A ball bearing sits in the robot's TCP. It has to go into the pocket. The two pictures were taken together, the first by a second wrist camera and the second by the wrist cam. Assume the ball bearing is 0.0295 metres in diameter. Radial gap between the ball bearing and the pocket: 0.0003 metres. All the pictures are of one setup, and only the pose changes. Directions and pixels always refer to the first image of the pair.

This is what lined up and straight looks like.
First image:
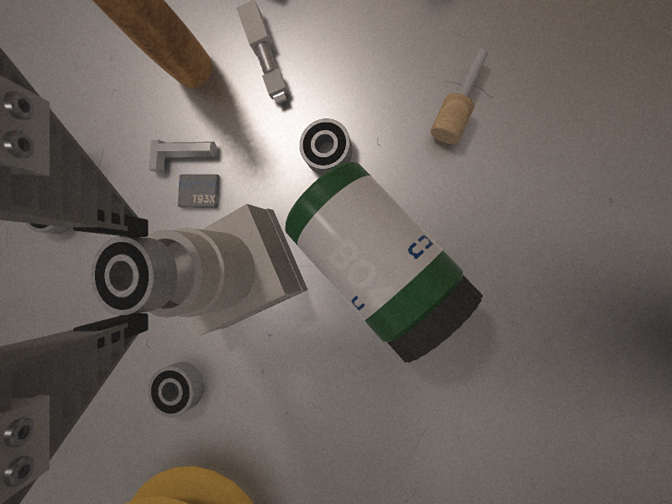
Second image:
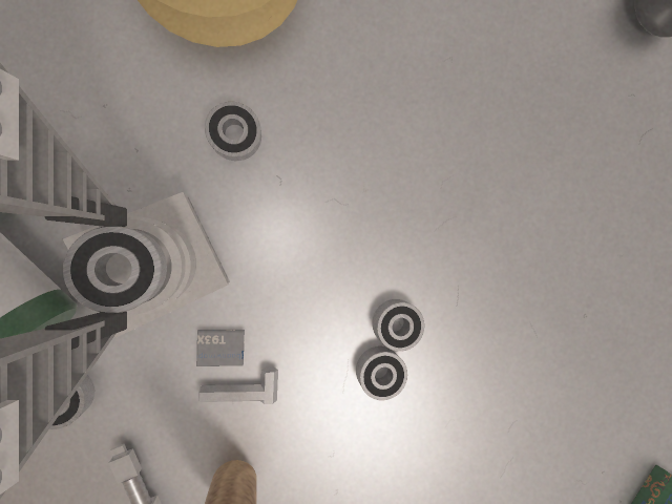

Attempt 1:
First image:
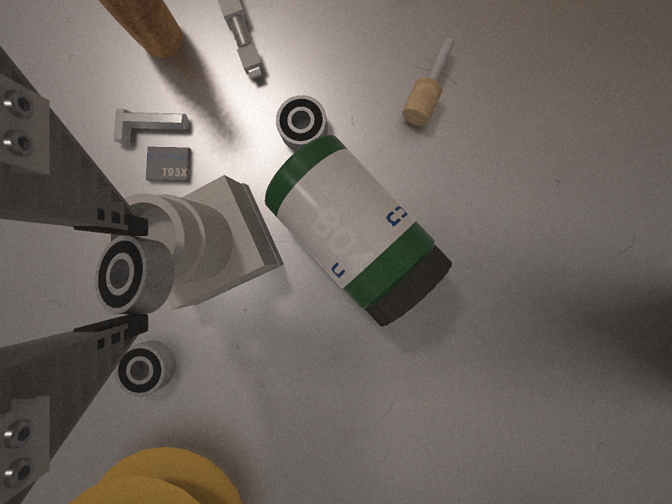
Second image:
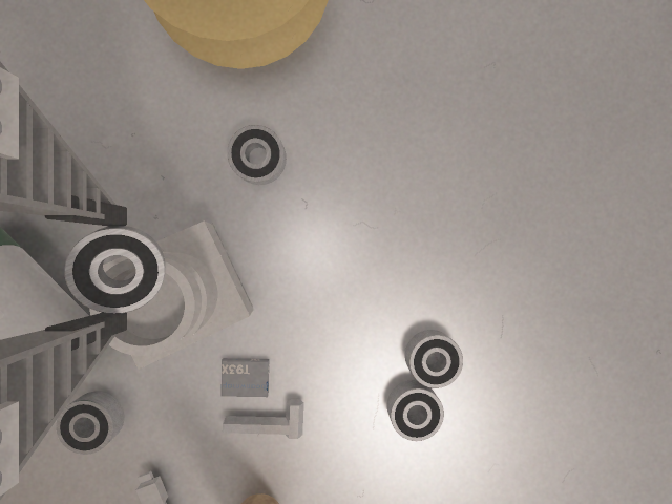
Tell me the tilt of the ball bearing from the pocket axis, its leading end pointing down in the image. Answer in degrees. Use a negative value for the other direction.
7.9

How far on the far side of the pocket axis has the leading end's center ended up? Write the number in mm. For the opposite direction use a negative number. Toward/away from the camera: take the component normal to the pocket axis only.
-6

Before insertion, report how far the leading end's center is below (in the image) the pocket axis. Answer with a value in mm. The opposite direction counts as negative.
16
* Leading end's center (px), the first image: (148, 276)
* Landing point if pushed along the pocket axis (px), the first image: (156, 276)
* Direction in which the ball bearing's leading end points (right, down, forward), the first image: [0.41, 0.14, 0.90]
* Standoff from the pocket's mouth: 5 mm

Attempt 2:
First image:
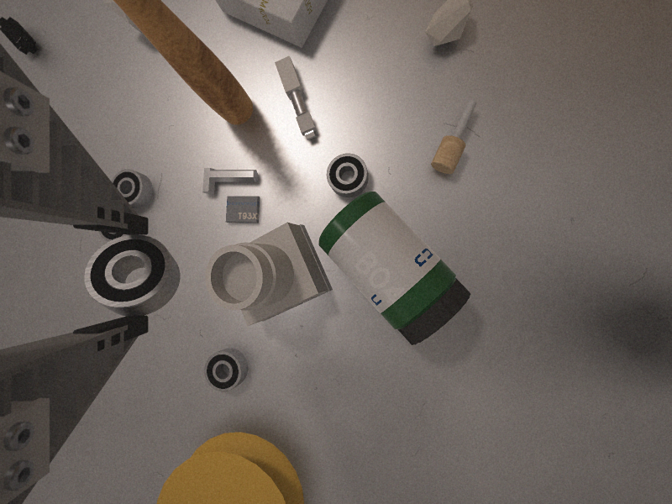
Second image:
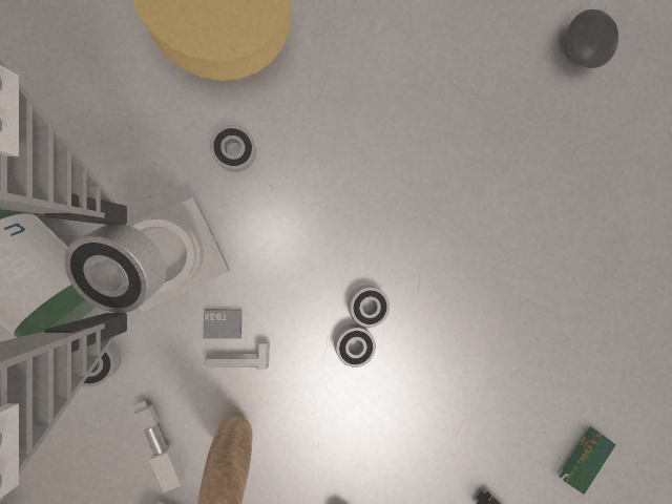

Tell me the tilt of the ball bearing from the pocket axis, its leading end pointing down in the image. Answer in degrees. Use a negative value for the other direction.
22.7

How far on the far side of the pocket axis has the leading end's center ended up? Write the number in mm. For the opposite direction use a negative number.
2

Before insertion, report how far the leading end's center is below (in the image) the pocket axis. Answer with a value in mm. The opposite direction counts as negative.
-2
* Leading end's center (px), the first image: (140, 280)
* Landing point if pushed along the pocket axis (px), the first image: (230, 274)
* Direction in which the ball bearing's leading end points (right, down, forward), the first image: [-0.13, 0.42, 0.90]
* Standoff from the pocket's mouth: 62 mm

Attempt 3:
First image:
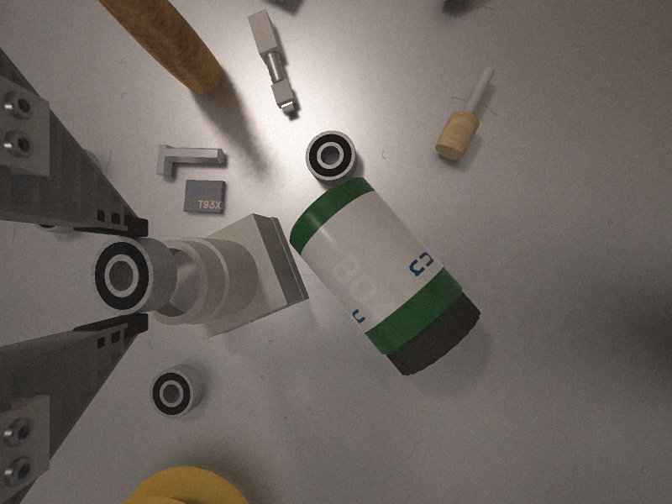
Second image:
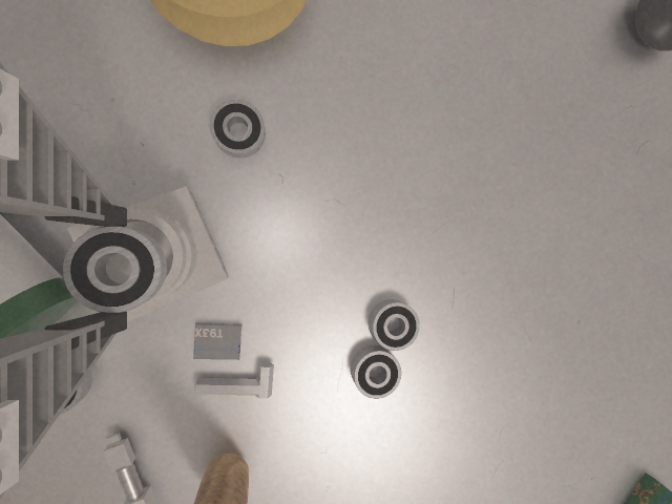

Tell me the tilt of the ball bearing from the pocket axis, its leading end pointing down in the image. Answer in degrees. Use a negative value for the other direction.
0.0

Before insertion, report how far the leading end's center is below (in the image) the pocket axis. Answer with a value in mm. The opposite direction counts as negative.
-4
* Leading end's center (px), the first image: (146, 274)
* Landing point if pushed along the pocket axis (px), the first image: (171, 273)
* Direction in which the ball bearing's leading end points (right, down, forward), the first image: [0.27, 0.00, 0.96]
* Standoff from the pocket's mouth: 13 mm

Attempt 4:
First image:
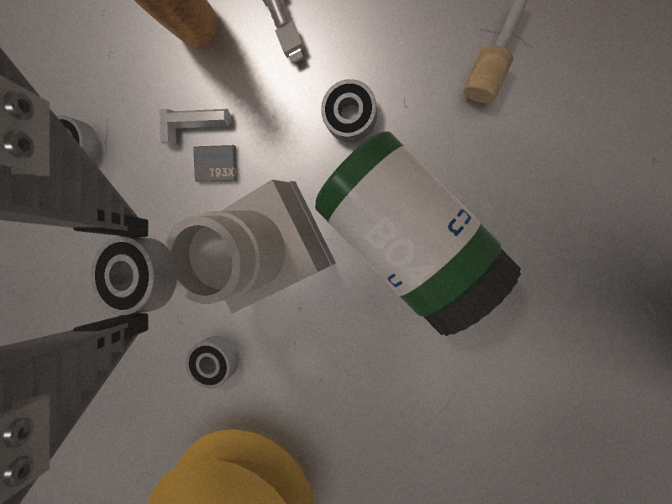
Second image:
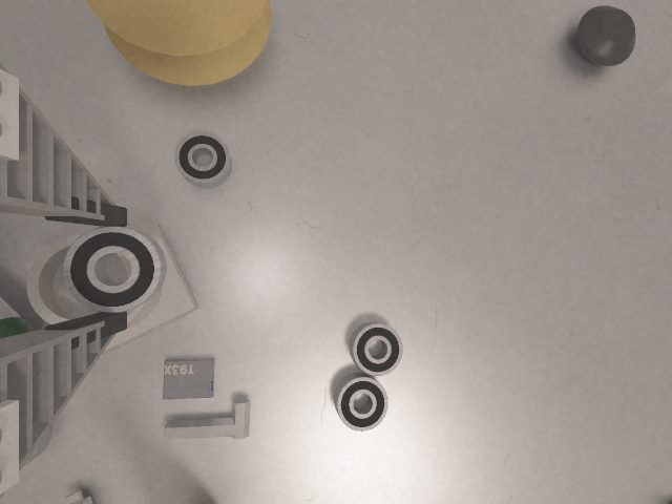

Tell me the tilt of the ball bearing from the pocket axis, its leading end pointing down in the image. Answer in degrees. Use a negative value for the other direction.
8.5

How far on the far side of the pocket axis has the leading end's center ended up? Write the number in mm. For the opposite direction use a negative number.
17

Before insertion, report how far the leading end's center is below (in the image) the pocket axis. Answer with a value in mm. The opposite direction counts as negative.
0
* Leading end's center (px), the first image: (146, 274)
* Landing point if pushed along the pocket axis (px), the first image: (169, 269)
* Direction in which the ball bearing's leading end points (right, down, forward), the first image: [0.27, 0.00, 0.96]
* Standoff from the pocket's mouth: 12 mm
